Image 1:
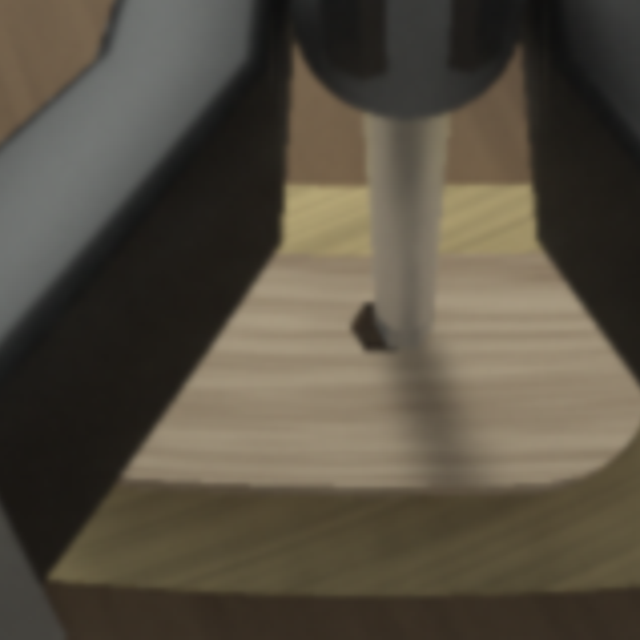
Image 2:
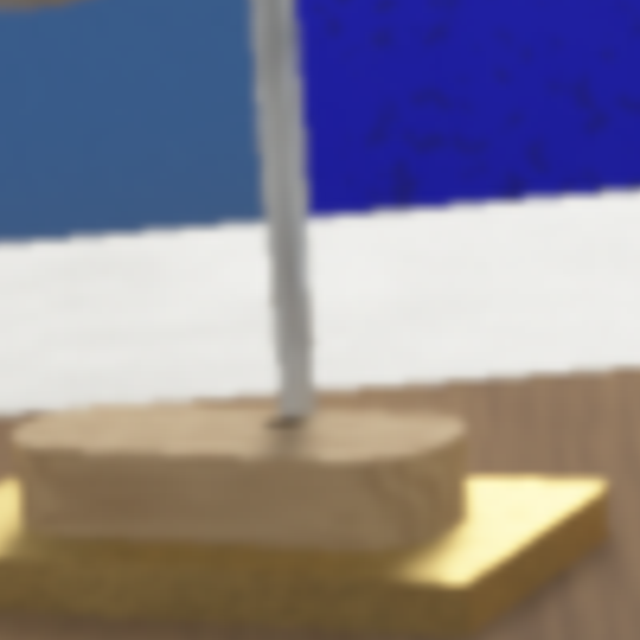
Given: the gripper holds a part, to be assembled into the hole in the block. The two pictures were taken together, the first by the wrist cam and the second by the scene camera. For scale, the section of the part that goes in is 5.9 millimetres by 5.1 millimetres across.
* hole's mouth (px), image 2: (283, 422)
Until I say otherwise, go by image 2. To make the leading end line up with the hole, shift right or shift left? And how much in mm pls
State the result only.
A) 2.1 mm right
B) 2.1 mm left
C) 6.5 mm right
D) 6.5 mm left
B
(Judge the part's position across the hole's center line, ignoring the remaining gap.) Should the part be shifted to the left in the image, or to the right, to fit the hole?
It should be shifted to the left.
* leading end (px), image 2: (298, 416)
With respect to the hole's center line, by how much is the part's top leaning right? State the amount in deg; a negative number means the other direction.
1.3
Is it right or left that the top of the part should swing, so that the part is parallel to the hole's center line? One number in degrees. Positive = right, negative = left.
-1.3
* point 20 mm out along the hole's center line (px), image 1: (378, 287)
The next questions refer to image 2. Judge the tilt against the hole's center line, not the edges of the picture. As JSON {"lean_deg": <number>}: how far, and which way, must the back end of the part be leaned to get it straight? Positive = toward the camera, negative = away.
{"lean_deg": 2.9}
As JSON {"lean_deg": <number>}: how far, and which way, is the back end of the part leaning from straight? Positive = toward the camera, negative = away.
{"lean_deg": -2.9}
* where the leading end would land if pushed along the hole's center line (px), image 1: (404, 328)
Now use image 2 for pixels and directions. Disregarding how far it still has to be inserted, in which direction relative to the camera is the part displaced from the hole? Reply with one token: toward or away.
toward
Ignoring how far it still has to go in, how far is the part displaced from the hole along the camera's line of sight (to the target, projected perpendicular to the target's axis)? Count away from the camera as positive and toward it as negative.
-1.3 mm
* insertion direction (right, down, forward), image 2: [0.09, 0.96, 0.26]
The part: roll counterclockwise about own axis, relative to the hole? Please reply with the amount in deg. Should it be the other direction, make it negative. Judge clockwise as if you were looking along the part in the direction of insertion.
-3.7
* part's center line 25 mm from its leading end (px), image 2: (287, 239)
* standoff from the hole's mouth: 1.1 mm
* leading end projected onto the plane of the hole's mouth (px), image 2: (299, 423)
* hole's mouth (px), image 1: (380, 326)
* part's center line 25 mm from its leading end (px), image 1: (405, 261)
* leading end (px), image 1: (404, 326)
